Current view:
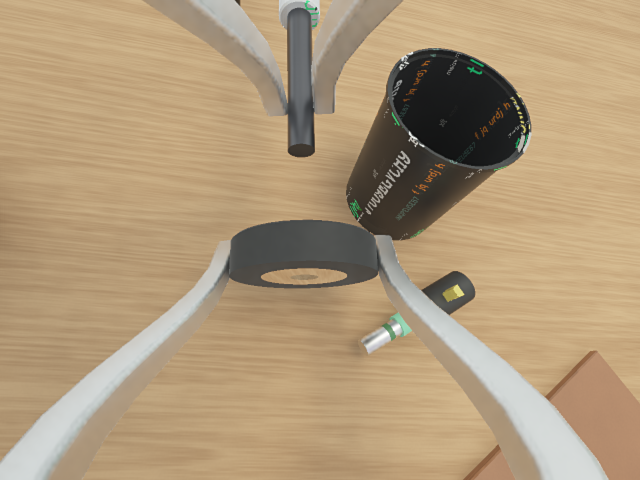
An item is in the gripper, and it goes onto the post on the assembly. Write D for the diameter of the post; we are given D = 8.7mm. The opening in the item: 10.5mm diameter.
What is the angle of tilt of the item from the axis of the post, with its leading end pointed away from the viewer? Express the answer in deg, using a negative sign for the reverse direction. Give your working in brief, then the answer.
Leading end at (303, 243)
10 mm back along its center line: (304, 269)
If it were straight, that would be at (304, 269)
The difference has a component of 0.1 px toward the viewer
At about 0.48 px/mm, that's 0.1 / 0.48 = 0.2 mm
Its tail end leans asin(0.2 / 10) = 1° that way, so its leading end points away from the viewer
Answer: 1

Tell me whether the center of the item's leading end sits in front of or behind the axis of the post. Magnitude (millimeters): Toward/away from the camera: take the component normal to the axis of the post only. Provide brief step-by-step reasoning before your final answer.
Leading end at (303, 243), post at (301, 150)
Gap along the axis ≈ 23.4 mm
Pushed straight on, it lands at (302, 184)
Its miss has a component of 33.6 px away from the viewer
Scale that way ≈ 1.28 px/mm
Offset = 33.6 / 1.28 = 26.2 mm
Answer: 26.2 mm behind

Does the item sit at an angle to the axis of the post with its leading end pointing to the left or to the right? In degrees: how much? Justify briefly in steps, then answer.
Leading end at (303, 243)
10 mm back along its center line: (304, 269)
If it were straight, that would be at (304, 269)
The difference has a component of 0.1 px to the left
At about 2.75 px/mm, that's 0.1 / 2.75 = 0.0 mm
Its tail end leans asin(0.0 / 10) = 0° that way
Answer: 0°

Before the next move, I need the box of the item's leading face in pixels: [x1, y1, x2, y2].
[231, 218, 375, 259]

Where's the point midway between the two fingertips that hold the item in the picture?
(304, 242)

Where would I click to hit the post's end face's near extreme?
(301, 143)

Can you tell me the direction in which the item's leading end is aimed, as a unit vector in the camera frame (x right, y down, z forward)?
[-0.02, -0.96, 0.28]

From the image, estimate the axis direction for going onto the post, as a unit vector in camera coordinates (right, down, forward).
[-0.03, -0.97, 0.25]
